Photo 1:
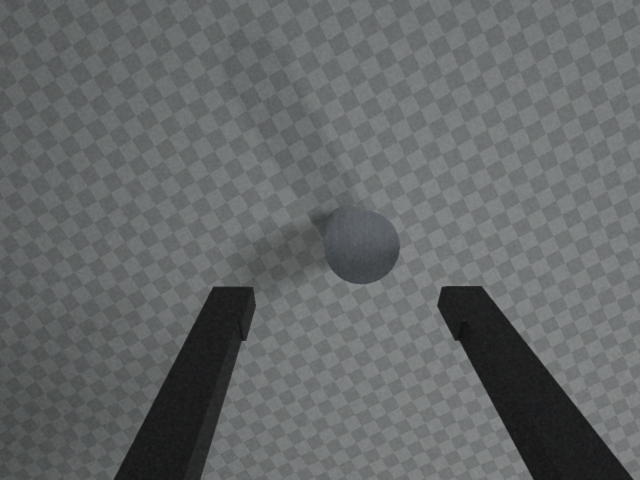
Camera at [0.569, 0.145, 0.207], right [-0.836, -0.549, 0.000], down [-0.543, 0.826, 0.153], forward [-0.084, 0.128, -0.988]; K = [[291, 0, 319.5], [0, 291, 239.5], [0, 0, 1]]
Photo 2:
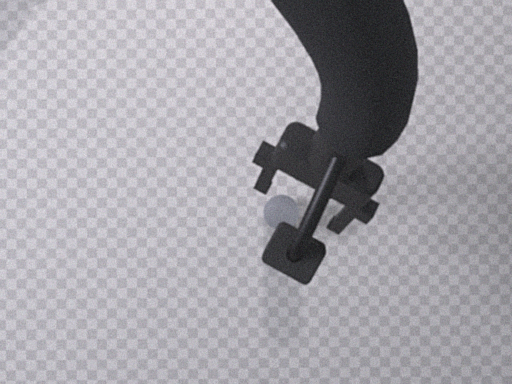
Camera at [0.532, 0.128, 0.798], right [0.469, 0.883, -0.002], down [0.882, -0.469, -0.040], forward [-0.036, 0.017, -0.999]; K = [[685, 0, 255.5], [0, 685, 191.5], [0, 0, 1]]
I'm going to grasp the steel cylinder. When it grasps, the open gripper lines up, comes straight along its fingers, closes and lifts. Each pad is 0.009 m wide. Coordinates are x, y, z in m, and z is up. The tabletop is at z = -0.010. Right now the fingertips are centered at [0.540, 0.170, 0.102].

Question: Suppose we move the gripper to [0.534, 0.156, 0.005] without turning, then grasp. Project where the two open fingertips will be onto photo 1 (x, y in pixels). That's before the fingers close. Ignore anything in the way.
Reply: [303, 236] and [402, 236]

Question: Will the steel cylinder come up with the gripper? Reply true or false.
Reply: true
